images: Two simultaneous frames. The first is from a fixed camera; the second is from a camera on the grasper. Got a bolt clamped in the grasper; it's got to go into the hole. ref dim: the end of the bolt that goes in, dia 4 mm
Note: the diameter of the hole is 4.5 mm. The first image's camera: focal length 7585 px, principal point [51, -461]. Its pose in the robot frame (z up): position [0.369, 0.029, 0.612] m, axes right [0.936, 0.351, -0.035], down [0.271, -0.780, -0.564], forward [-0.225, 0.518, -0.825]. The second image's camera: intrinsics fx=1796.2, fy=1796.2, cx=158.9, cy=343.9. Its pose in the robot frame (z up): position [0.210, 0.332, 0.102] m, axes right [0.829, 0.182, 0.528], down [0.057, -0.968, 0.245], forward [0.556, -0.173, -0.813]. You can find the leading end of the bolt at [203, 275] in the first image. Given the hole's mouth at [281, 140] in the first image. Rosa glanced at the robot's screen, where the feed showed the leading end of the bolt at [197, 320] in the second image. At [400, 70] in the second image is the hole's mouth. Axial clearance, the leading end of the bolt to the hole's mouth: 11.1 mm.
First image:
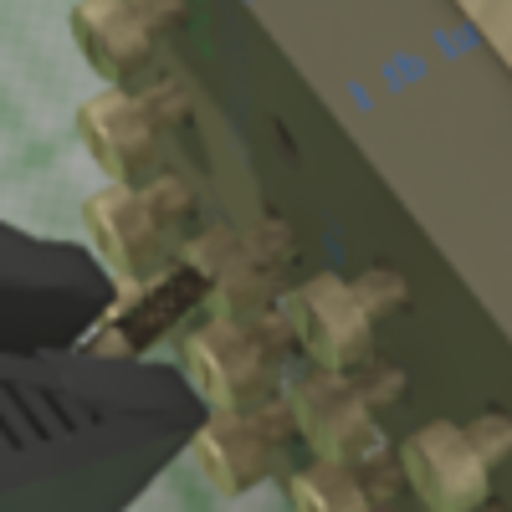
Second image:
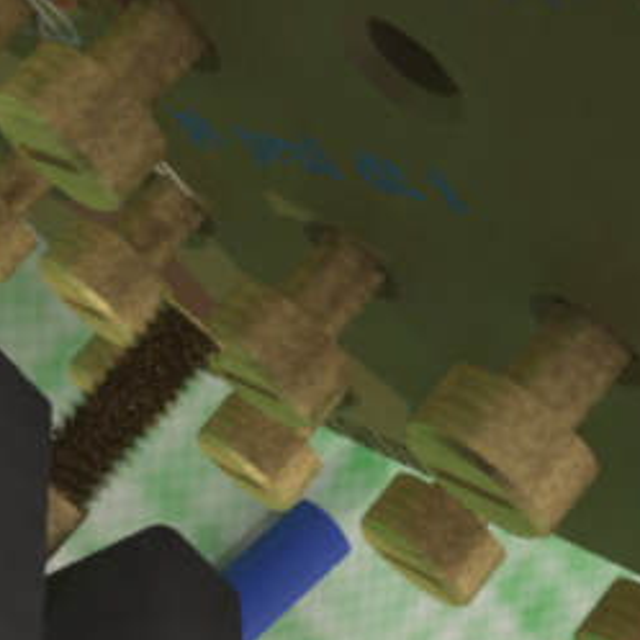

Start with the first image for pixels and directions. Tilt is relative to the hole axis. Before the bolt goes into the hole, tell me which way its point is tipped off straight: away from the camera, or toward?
Toward
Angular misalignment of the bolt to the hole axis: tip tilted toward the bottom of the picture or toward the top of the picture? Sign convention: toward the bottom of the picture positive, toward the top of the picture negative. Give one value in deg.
-8
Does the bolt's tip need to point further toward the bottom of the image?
Yes
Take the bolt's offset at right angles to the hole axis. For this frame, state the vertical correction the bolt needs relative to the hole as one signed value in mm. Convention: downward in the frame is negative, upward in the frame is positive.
+6.4 mm
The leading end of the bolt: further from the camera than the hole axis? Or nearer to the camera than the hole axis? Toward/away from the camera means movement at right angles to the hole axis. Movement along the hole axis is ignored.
Further
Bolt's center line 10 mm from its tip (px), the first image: [112, 347]
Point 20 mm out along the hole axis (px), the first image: [85, 256]
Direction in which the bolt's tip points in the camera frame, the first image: [0.78, -0.60, 0.20]
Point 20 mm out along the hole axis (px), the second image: [64, 464]
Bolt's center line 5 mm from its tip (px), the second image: [118, 411]
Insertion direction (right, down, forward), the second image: [0.64, -0.75, 0.19]
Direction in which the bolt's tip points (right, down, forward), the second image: [0.66, -0.75, 0.02]
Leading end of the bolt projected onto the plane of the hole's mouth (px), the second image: [363, 126]
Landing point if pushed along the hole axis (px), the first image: [310, 210]
